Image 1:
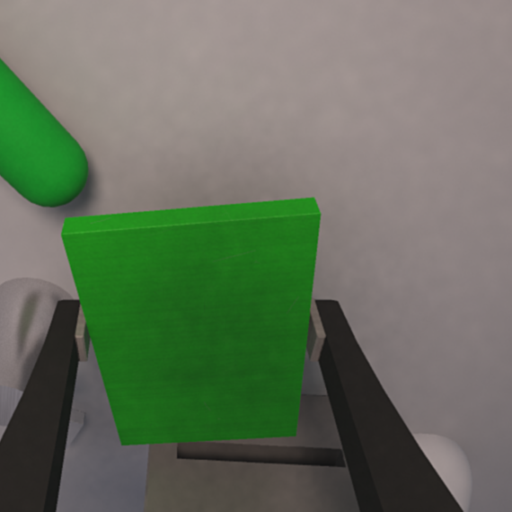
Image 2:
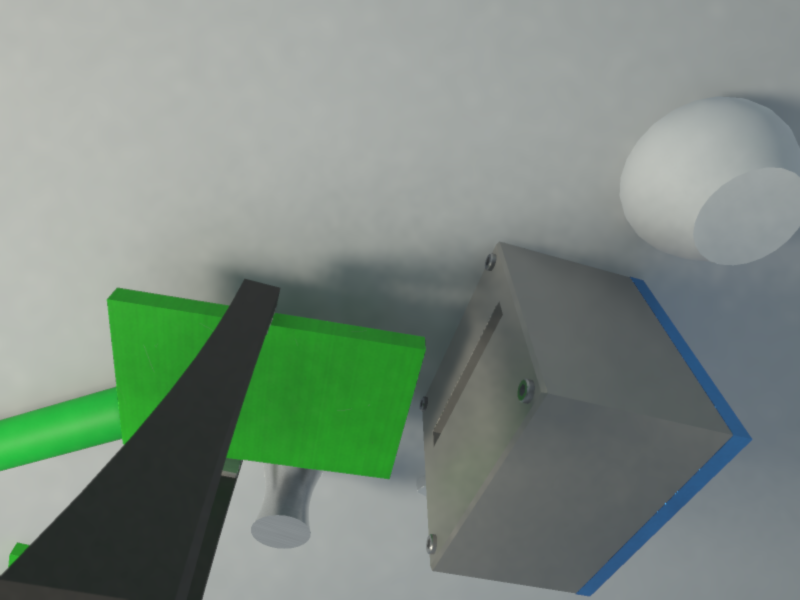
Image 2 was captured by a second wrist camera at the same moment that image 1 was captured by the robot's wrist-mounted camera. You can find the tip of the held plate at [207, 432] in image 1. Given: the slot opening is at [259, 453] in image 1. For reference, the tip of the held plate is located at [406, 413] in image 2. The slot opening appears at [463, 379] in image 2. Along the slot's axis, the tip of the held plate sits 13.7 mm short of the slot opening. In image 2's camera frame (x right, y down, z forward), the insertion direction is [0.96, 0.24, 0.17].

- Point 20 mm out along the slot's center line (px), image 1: [266, 425]
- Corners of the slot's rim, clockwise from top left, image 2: [498, 300], [502, 314], [433, 447], [432, 431]
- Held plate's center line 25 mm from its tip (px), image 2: [335, 403]
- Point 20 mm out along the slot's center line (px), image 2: [406, 366]
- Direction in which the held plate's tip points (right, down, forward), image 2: [0.98, 0.16, 0.10]
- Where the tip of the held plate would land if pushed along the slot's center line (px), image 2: [442, 420]
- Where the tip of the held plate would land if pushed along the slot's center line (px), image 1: [205, 451]
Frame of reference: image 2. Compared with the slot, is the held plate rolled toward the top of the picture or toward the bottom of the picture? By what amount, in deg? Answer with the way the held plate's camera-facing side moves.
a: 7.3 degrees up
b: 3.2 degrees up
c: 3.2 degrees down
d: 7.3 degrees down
b
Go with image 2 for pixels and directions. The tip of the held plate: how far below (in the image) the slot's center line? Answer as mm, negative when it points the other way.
15.2
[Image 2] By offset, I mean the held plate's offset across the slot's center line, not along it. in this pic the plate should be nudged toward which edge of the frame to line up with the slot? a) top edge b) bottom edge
a
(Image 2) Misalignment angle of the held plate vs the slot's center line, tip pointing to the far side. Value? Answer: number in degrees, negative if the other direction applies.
-4.7
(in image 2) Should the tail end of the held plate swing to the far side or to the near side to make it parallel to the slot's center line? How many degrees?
4.7 degrees to the near side
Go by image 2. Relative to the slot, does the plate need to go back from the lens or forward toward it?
Forward toward the lens, 13.9 mm.
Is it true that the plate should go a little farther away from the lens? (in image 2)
No
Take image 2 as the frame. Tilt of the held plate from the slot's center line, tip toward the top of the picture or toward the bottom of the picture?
Up
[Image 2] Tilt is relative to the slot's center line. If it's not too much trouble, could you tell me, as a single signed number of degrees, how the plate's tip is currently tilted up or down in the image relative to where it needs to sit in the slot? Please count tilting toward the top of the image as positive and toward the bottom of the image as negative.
+3.6°
